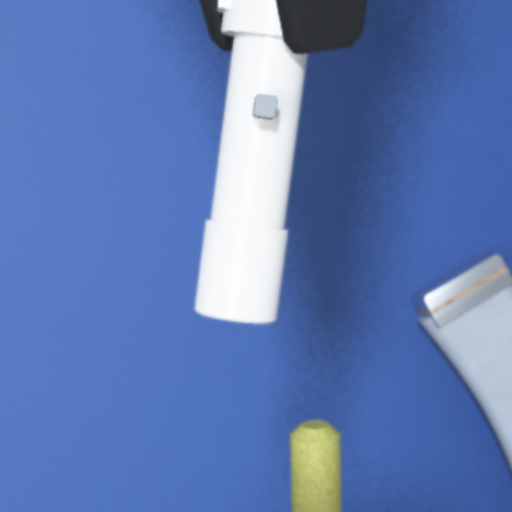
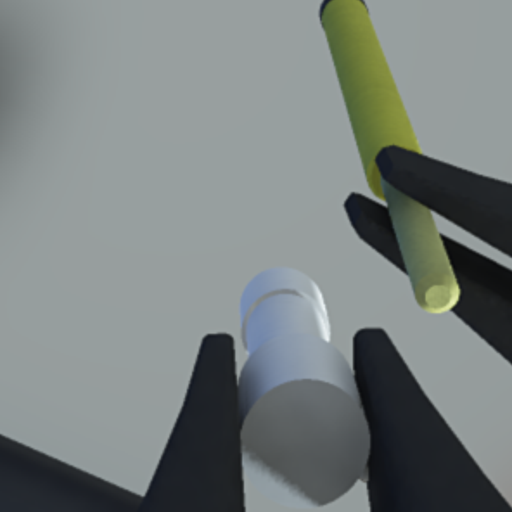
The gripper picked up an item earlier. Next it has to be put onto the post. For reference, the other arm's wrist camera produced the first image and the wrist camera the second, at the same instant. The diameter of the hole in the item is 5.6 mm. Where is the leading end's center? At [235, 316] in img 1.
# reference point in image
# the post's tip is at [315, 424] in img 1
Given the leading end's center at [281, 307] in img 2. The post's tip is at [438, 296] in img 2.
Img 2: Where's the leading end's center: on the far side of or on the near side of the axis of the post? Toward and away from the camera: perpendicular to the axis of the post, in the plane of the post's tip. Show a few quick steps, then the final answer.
Img 2: leading end at [281, 307], post at [438, 296]
Img 1: leading end at [235, 316], post at [315, 424]
Let g be the gap along the axis, d the offset away from img 2's camera, and s the offset to the right in img 2
s ≈ -17.6 mm
In img 2 it looks -4.0 mm out along the axis: 0.45 g + 0.89 d + 0.09 s = -4.0
In img 1 it looks 12.4 mm out along the axis: 0.95 g - 0.23 d - 0.2 s = 12.4
Solving: g = 7.7 mm, d = -6.6 mm
=> near side
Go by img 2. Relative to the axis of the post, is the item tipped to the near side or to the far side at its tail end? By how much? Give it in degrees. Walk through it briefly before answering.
If it were straight, the item would be seen about 26° from end-on
It's seen about 15° from end-on
Its tail end leans 26 - 15 = 11° to the near side, so its leading end points to the far side
=> near side, 11°
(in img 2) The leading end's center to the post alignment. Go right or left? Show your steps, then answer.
Leading end at [281, 307], post at [438, 296]
Gap along the axis ≈ 7.7 mm
Pushed straight on, it lands at [277, 278]
Its miss has a component of 152.2 px left
Scale that way ≈ 8.63 px/mm
Offset = 152.2 / 8.63 = 17.6 mm
=> right
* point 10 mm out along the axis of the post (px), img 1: [313, 330]
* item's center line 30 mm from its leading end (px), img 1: [270, 49]
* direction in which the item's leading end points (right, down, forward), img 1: [-0.13, 0.98, 0.12]
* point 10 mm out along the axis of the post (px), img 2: [451, 336]
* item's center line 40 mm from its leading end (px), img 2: [301, 422]
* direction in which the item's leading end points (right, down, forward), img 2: [0.02, -0.07, 1.00]
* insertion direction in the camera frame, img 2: [0.01, -0.27, 0.96]
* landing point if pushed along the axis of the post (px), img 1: [237, 381]
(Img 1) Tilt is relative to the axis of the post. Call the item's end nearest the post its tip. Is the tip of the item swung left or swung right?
It's swung left.
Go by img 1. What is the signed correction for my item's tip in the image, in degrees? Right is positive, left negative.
9°
